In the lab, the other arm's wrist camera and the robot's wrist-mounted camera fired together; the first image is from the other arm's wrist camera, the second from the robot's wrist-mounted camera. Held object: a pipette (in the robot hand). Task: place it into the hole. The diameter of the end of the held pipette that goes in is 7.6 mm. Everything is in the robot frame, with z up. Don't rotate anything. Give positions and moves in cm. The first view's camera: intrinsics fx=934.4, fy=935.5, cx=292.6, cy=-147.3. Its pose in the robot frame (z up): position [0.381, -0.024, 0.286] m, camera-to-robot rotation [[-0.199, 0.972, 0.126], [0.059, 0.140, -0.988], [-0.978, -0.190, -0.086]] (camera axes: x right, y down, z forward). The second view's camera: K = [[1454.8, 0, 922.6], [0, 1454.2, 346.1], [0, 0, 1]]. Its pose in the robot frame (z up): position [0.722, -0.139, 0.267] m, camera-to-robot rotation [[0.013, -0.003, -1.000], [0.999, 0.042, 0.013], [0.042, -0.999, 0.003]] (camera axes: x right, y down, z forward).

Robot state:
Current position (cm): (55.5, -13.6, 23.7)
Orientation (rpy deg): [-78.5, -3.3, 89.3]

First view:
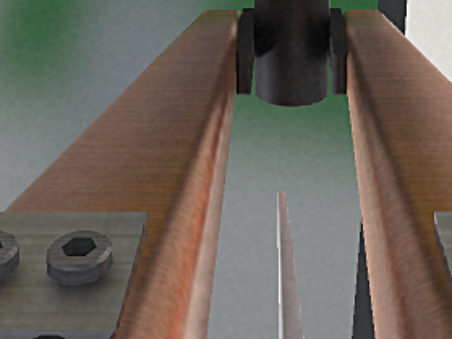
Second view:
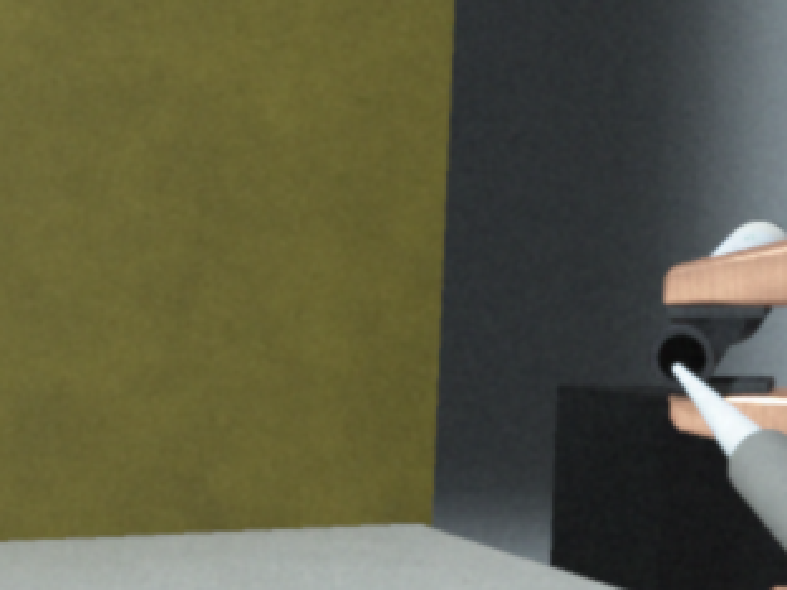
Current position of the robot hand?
(55.5, -13.6, 23.7)
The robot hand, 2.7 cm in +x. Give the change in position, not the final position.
(2.7, 0.0, 0.0)
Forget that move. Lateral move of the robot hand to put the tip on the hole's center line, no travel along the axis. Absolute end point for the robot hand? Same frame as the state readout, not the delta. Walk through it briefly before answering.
Now at (55.5, -13.6, 23.7)
Move by (0.0, -0.2, -0.2)
x: 55.5 + 0.0 = 55.5
y: -13.6 - 0.2 = -13.8
z: 23.7 - 0.2 = 23.5
Final answer: (55.5, -13.8, 23.5)
